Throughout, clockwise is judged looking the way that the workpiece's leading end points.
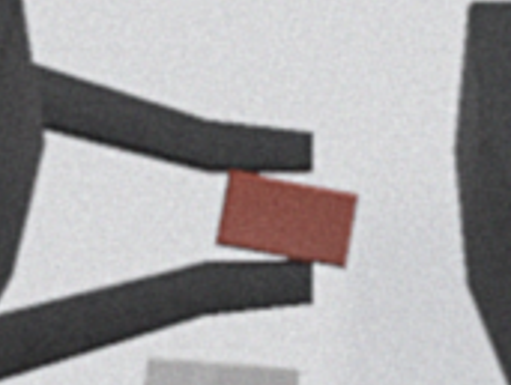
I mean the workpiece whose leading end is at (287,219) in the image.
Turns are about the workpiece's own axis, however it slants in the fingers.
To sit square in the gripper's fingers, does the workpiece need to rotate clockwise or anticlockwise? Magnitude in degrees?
10 degrees clockwise
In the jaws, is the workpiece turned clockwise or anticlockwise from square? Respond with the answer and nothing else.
Anticlockwise
